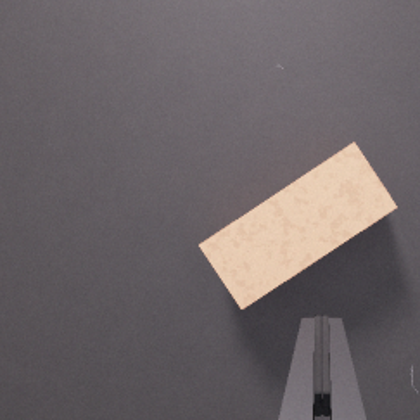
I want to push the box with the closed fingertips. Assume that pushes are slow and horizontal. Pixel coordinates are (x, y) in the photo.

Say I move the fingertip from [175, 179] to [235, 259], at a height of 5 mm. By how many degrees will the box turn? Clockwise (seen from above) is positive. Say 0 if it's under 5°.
-32

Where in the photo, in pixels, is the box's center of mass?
[299, 224]

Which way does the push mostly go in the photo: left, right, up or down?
down
